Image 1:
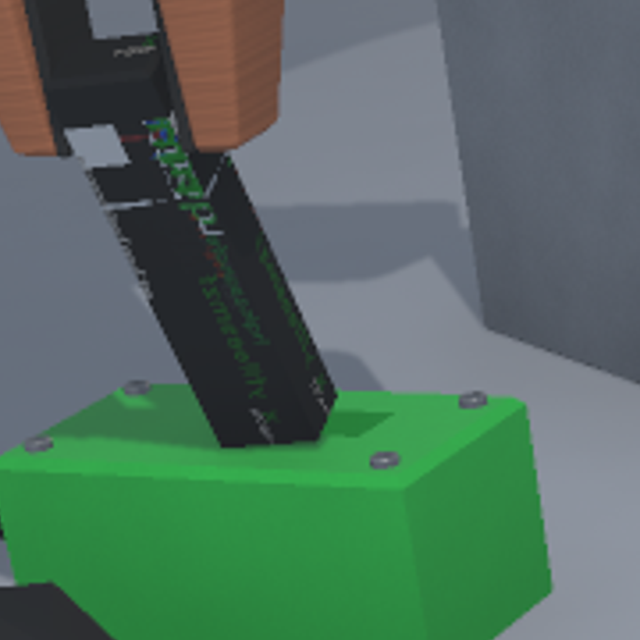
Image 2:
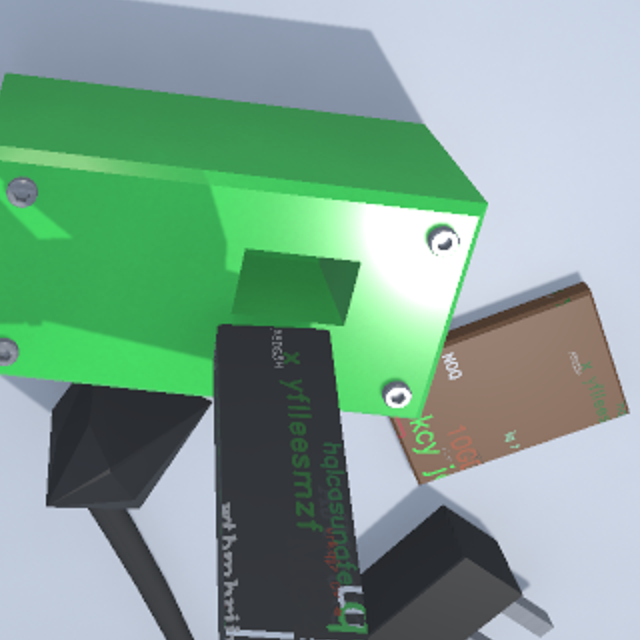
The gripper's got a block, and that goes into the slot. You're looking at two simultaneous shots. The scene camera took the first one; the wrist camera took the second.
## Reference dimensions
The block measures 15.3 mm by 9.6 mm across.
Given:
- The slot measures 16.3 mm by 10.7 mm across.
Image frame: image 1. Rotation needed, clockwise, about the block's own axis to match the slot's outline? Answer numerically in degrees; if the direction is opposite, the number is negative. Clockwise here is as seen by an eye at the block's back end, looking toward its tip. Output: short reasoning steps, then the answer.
Across its tip, its midline runs from [239, 429] to [325, 423]
Matched to the slot, that would run from [241, 425] to [322, 427]
So it's rolled about 7° anticlockwise
Answer: +7
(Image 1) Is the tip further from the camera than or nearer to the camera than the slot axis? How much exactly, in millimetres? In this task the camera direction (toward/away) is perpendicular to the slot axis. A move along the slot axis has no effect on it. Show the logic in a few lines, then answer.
Image 1: tip at [281, 426], slot at [328, 422]
Image 2: tip at [269, 342], slot at [295, 288]
Let g be the gap along the axis, d the offset away from image 1's camera, and s the offset to the right in image 1
s ≈ -6.5 mm
In image 1 it looks 0.5 mm out along the axis: 0.96 g + 0.28 d = 0.5
In image 2 it looks 6.1 mm out along the axis: 0.56 g - 0.83 d - 0.09 s = 6.1
Solving: g = 2.1 mm, d = -5.3 mm
Answer: Nearer, 5.3 mm
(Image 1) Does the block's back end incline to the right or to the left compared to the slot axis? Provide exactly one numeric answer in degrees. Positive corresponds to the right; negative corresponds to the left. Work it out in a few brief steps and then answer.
Tip at [281, 426]
50 mm back along its center line: [133, 113]
If it were straight, that would be at [210, 50]
The difference has a component of 85.5 px to the left
At about 7.77 px/mm, that's 85.5 / 7.77 = 11.0 mm
Its back end leans asin(11.0 / 50) = 13° that way, so its tip points to the right
Answer: -13
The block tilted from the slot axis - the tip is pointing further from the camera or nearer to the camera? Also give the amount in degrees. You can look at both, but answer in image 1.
Further, 18°
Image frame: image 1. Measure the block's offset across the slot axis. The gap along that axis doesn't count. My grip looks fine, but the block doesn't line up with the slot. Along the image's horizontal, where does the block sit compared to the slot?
To the left of it.
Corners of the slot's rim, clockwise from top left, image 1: [260, 432], [298, 408], [396, 412], [358, 437]
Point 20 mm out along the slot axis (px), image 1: [302, 280]
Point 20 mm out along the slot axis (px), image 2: [326, 377]
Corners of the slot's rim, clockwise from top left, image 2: [245, 248], [361, 261], [344, 326], [231, 313]
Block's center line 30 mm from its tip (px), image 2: [284, 559]
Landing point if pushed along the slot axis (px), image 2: [267, 334]
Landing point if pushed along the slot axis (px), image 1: [284, 440]
